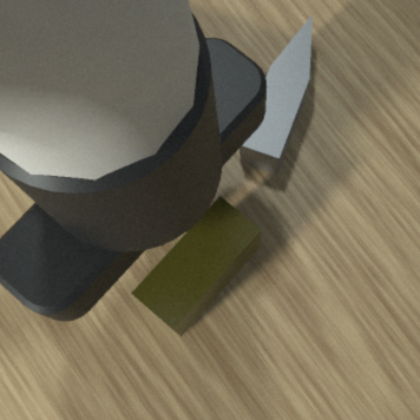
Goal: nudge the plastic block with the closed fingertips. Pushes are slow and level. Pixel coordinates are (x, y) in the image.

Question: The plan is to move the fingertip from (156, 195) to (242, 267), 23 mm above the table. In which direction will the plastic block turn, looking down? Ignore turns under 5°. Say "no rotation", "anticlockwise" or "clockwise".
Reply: clockwise
